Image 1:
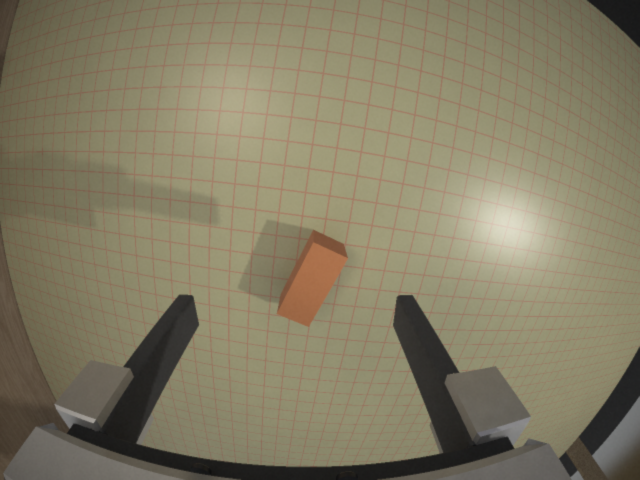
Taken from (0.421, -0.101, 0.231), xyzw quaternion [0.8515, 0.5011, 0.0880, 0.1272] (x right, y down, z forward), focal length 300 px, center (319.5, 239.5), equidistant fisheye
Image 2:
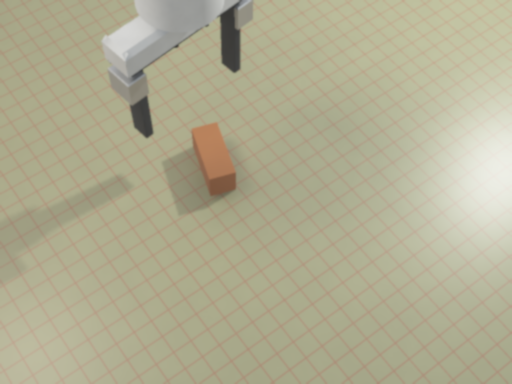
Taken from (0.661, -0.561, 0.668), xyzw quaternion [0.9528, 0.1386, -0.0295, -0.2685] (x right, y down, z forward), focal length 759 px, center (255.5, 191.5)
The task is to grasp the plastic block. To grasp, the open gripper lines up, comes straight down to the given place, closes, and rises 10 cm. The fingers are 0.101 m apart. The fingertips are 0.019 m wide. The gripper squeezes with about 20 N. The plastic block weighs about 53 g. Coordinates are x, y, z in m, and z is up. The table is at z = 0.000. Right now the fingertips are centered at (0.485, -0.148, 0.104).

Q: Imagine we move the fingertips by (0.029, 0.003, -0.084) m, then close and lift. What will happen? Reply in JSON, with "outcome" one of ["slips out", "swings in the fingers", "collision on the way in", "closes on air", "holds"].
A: {"outcome": "holds"}

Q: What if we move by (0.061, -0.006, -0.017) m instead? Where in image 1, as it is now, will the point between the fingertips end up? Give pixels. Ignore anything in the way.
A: (336, 372)

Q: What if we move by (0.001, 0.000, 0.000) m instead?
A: (294, 314)
